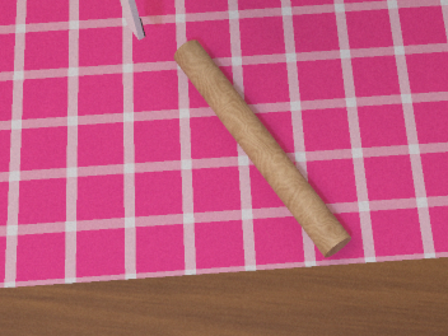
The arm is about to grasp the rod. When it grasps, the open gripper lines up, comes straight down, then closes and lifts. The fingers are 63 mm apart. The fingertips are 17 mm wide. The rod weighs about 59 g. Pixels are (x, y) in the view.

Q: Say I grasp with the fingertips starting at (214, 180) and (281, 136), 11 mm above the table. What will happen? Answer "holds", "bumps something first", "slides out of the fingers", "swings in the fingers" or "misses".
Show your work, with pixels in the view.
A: Way in: clear.
The fingers overlap it by 13 mm from their tips.
Width at the pads: 24 mm
Once gripped, the pads press on it head-on.
Weight: about 59 g
Center of mass: (258, 144), 5 mm horizontally from the middle of where it's gripped
The pads can hold that.
Answer: holds
